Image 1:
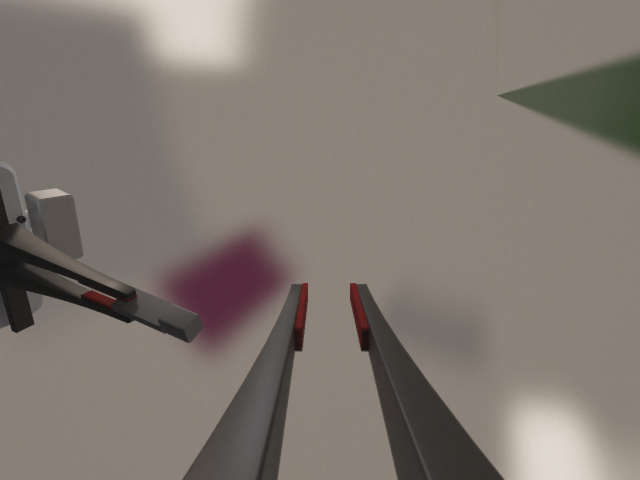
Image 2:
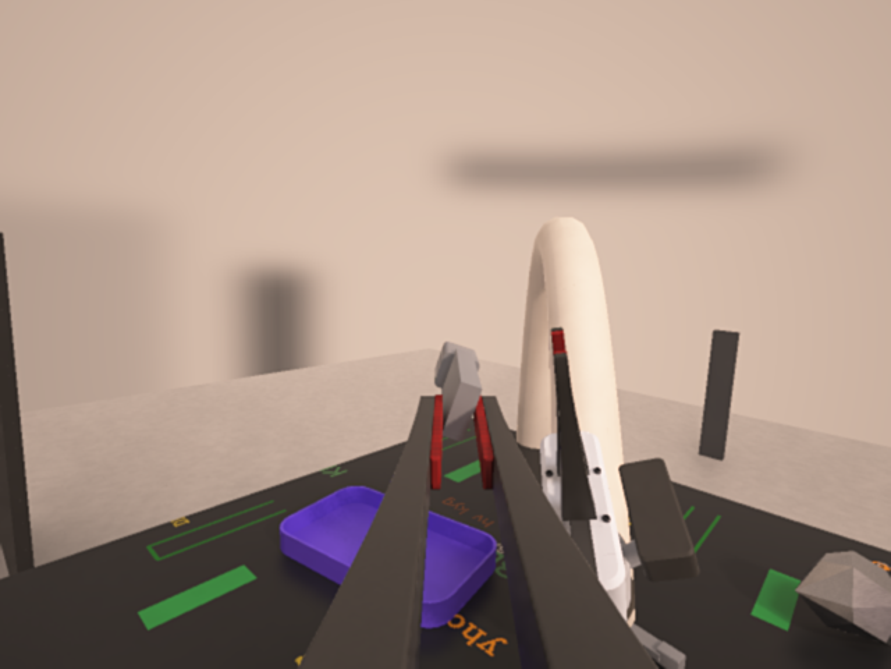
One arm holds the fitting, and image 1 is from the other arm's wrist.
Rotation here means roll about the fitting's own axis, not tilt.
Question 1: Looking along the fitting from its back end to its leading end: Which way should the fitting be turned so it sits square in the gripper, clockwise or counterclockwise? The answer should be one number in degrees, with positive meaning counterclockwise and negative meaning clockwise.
19
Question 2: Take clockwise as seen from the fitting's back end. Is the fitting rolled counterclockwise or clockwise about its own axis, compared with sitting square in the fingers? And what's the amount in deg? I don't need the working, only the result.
19° clockwise
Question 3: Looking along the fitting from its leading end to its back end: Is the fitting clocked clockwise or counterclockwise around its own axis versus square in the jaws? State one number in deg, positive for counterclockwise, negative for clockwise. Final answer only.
19
